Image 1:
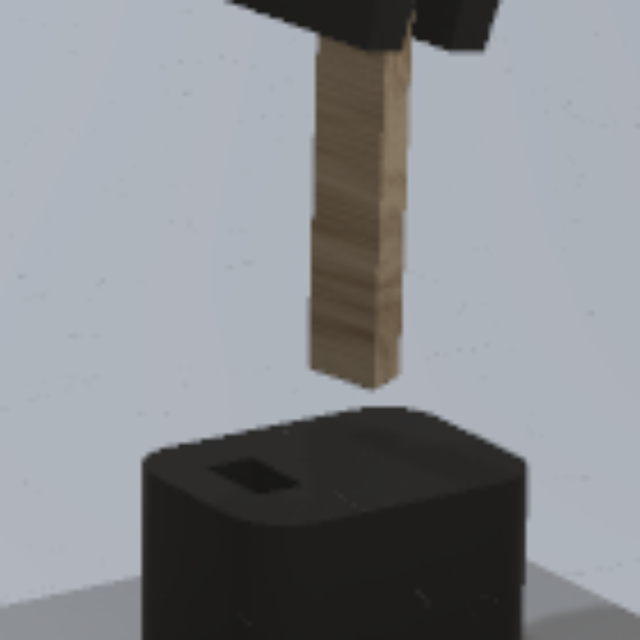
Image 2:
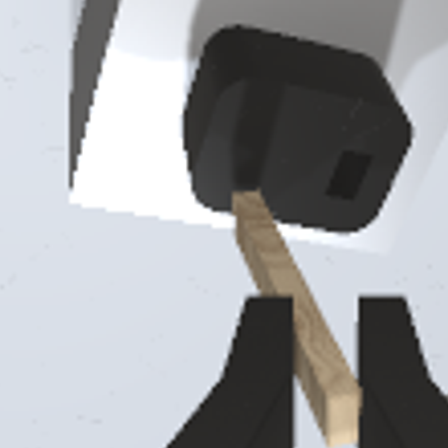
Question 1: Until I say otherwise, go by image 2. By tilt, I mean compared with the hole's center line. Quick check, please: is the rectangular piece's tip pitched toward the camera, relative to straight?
No
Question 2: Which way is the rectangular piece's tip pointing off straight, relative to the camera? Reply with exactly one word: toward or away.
away
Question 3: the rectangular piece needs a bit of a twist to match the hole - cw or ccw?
cw
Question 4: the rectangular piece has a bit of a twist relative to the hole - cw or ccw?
ccw
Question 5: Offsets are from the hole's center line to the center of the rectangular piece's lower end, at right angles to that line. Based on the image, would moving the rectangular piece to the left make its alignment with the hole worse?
Yes
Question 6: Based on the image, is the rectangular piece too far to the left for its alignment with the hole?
Yes
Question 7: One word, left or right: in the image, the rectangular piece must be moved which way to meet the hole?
right
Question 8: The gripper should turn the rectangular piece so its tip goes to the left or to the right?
So the tip goes to the right.
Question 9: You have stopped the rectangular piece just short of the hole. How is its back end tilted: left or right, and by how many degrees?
Right, 7°
